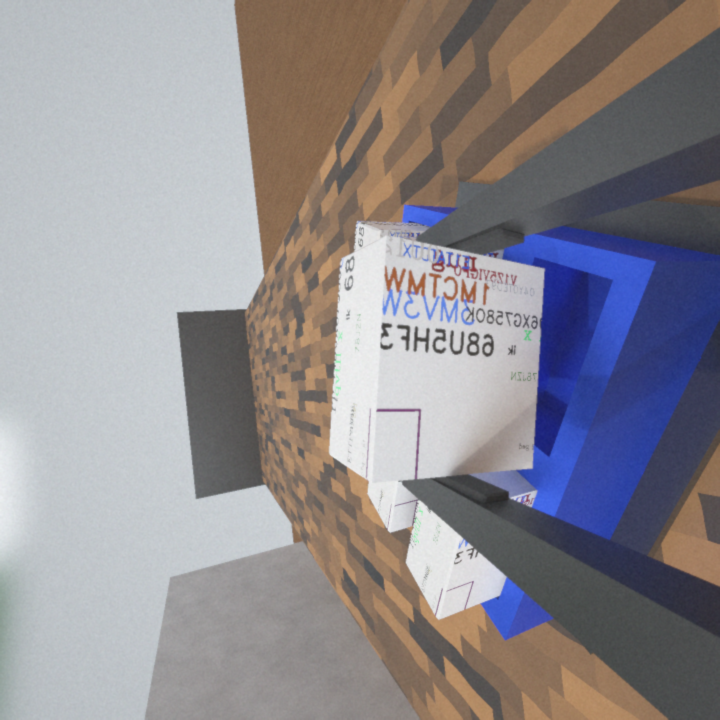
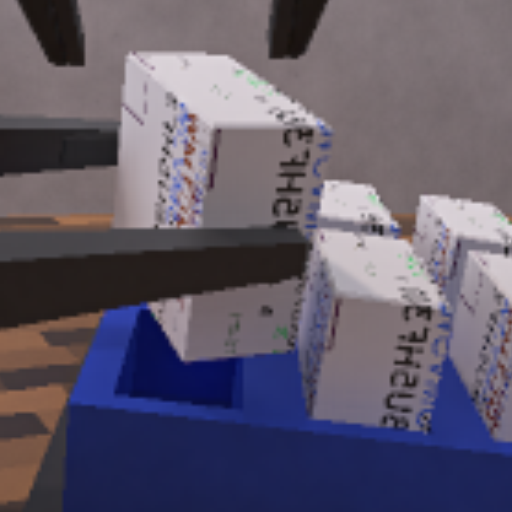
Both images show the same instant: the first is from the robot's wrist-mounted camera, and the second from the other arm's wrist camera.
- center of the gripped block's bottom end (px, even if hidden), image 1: [505, 366]
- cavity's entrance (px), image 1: [541, 358]
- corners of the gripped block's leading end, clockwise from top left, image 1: [483, 284], [543, 272], [532, 464], [473, 445]
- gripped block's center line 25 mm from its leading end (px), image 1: [438, 362]
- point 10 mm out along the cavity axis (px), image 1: [517, 361]
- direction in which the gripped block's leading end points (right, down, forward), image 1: [0.90, 0.05, 0.43]
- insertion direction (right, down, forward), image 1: [0.92, -0.10, 0.37]
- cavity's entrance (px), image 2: [185, 353]
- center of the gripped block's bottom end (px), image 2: [194, 298]
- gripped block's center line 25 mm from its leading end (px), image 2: [207, 198]
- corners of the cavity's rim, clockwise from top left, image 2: [139, 308], [242, 320], [242, 410], [113, 394]
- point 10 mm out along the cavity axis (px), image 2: [189, 313]
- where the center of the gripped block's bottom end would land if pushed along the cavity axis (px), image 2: [188, 350]
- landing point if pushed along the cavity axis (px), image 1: [538, 362]
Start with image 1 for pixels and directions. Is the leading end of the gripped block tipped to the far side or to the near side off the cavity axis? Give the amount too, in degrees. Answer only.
4° to the far side
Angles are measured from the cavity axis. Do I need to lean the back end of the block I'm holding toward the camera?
No.
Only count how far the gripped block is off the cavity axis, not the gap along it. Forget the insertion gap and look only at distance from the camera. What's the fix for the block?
Move it toward the camera.
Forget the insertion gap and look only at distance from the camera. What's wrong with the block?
Too far from the camera.
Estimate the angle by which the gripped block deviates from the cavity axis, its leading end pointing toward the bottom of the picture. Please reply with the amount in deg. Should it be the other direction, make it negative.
+8
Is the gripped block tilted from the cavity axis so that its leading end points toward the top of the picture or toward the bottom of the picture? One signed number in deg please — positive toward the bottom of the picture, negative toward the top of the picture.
+8
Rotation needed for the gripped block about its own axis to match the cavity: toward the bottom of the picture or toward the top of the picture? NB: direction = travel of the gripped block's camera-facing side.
down
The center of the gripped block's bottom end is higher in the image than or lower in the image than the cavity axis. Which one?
lower
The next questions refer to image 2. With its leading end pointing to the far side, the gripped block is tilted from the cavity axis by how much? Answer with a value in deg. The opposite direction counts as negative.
+9
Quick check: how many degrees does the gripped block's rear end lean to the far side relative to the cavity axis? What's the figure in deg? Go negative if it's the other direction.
-9
